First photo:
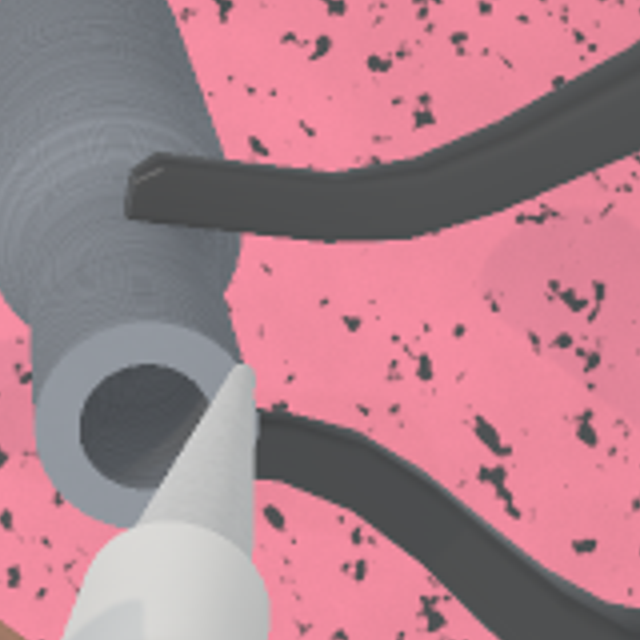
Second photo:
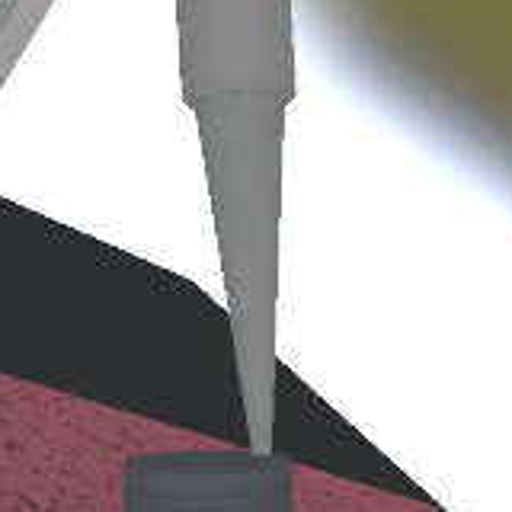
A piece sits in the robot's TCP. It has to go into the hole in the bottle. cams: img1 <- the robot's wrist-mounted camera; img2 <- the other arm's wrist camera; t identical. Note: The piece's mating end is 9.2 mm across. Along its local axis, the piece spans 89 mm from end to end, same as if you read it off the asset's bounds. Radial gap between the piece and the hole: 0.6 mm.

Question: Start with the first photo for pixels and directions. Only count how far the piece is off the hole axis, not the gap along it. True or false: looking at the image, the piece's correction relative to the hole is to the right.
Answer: False
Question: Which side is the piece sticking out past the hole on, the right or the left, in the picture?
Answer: right
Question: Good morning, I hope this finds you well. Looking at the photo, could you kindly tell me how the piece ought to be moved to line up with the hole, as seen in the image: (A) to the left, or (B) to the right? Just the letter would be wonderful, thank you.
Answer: A
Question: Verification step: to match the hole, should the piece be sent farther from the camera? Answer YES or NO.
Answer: YES
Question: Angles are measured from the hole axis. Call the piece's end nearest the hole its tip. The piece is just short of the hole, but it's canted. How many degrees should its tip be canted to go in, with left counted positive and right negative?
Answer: +13°
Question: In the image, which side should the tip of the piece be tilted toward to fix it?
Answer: Left
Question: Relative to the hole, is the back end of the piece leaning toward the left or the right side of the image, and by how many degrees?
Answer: Toward the left side, 13 degrees
